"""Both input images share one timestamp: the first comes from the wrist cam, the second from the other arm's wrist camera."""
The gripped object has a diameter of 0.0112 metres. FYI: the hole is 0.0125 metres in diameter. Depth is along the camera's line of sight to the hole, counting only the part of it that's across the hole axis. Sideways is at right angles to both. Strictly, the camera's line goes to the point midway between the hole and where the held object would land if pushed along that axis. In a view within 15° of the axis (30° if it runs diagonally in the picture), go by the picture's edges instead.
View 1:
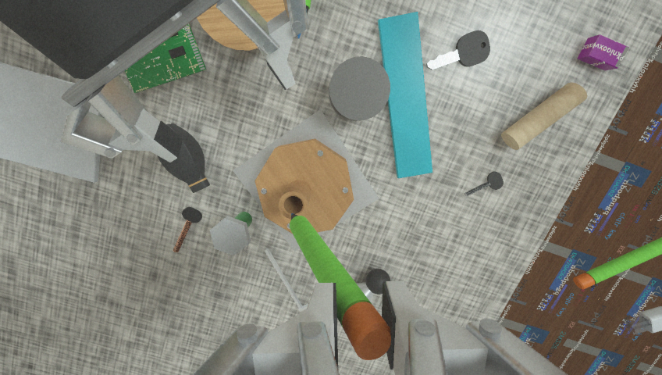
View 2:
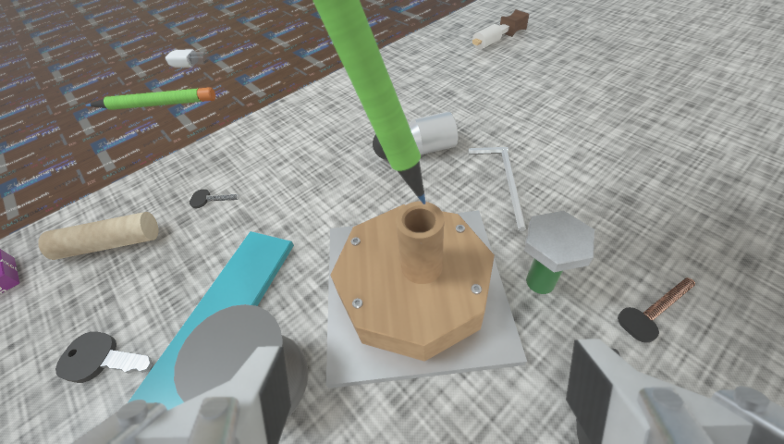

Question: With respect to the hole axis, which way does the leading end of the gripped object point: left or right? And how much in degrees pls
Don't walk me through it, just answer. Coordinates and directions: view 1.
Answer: left, 16°
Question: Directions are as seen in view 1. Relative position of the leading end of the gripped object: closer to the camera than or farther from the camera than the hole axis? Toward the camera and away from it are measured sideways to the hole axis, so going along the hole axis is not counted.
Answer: farther
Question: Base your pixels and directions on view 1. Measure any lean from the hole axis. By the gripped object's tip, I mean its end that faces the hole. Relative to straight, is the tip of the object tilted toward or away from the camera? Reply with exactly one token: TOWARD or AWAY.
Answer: AWAY
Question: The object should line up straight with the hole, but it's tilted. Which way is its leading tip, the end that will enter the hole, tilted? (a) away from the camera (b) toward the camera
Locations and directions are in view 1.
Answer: a
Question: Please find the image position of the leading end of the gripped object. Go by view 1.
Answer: [292, 214]
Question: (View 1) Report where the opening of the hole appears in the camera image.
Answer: [293, 205]
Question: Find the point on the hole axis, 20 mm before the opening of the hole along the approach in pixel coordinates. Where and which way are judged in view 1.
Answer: [288, 215]
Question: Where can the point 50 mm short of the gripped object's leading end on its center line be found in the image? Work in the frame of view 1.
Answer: [311, 244]
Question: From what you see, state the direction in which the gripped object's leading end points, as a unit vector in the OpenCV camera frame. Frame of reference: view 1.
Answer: [-0.31, -0.21, 0.93]
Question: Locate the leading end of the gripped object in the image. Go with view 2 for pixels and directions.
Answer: [424, 203]
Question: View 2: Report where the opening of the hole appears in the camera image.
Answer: [419, 218]
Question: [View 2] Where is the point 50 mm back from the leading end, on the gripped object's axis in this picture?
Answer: [373, 85]
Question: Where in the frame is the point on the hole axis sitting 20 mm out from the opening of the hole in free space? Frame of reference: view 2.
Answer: [418, 182]
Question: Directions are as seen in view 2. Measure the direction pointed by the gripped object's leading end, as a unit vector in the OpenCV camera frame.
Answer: [0.37, 0.69, 0.63]
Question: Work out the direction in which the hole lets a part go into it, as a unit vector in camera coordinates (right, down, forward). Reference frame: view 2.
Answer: [0.09, 0.63, 0.77]
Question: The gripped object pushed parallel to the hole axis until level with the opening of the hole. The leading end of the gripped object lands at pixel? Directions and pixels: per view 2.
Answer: [424, 211]
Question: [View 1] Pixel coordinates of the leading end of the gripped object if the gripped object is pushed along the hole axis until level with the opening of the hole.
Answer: [293, 211]
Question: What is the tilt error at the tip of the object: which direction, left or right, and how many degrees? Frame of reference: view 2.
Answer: Right, 17°
